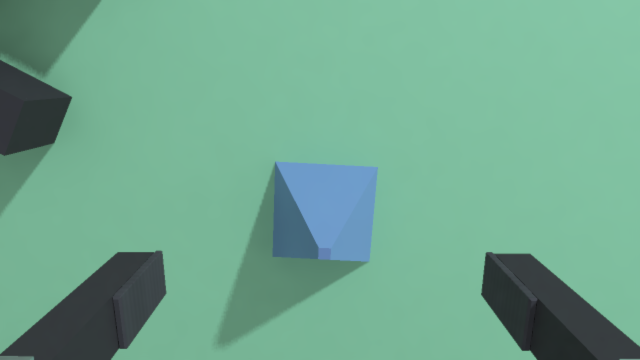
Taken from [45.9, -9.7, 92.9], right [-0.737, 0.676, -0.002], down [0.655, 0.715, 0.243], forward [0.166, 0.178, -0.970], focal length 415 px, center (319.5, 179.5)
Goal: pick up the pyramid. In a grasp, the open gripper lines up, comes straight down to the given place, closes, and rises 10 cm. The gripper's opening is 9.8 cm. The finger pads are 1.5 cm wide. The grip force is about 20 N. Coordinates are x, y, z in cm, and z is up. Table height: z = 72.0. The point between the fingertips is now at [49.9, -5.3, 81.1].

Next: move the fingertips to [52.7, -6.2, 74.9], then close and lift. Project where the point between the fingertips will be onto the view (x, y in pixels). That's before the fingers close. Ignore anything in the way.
[263, 233]

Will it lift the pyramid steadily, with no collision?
Yes.

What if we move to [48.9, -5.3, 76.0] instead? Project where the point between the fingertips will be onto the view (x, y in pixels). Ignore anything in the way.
[338, 204]

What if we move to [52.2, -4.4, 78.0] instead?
[293, 287]

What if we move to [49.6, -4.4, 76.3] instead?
[340, 230]
